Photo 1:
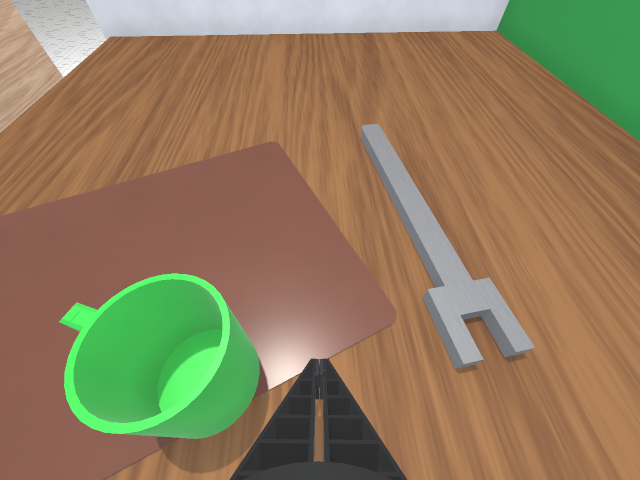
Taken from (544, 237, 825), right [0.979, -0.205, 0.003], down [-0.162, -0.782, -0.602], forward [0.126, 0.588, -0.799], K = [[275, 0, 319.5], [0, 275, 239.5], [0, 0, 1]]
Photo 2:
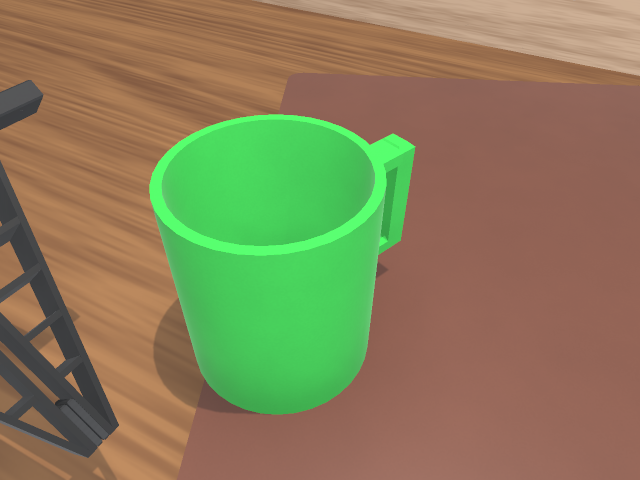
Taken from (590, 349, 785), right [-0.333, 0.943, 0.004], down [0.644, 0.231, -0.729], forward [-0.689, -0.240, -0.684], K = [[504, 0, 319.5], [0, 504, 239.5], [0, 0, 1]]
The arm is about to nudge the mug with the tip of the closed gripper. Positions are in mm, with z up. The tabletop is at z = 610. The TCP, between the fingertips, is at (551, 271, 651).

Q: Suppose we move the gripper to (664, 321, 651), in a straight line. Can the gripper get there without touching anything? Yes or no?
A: Yes

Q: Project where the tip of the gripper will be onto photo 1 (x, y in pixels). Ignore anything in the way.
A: (453, 265)

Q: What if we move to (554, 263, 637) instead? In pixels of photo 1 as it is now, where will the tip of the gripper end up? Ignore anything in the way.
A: (326, 389)

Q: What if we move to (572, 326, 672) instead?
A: (332, 267)

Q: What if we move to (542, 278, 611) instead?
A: (304, 375)

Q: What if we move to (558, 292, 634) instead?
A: (322, 341)

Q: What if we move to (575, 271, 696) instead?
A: (370, 337)

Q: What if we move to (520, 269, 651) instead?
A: (266, 388)

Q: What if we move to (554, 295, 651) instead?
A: (315, 331)
